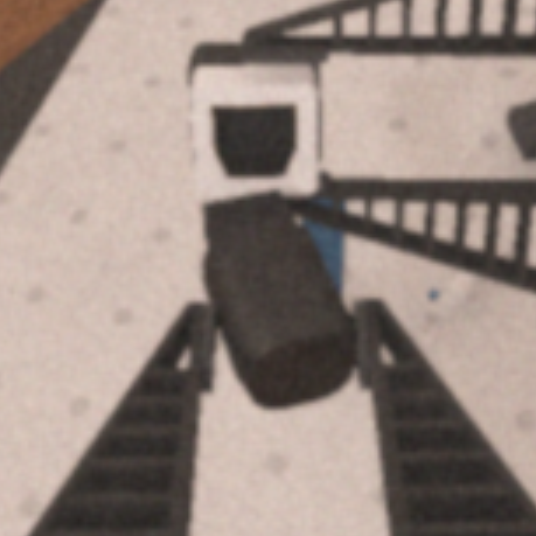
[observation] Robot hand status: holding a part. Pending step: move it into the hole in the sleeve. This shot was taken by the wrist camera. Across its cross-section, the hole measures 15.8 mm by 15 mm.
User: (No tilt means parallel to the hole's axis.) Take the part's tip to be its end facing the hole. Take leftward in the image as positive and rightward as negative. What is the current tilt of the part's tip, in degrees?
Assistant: 17.7°
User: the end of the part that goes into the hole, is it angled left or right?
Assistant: left
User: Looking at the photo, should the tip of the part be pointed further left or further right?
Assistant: It should be pointed further right.
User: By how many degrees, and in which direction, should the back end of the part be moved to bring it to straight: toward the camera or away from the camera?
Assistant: 13.2°, toward the camera
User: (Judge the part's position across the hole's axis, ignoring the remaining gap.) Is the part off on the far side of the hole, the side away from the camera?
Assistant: Yes
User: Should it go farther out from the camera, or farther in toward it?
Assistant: Farther in toward the camera, 11.7 mm.
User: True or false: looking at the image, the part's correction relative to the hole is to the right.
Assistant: True
